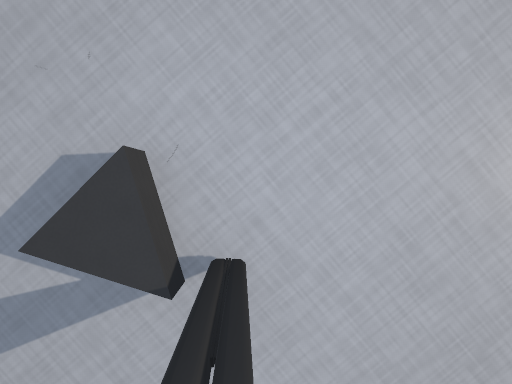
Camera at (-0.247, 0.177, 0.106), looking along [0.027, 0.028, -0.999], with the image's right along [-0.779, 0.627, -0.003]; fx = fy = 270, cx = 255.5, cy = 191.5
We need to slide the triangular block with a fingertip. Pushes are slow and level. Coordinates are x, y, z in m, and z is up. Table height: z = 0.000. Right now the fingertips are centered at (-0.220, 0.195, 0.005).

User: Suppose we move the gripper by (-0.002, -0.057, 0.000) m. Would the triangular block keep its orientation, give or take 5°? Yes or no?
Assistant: No
